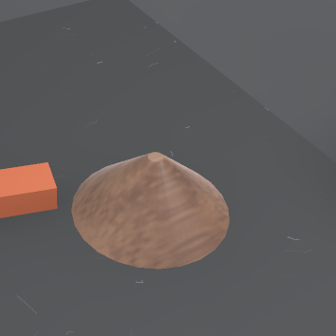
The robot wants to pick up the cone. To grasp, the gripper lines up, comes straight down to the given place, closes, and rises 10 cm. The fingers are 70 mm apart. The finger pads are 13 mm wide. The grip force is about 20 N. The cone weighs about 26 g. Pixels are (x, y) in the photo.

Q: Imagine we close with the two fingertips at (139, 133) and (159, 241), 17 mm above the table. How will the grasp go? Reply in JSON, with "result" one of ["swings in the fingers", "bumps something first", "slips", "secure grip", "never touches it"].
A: {"result": "slips"}
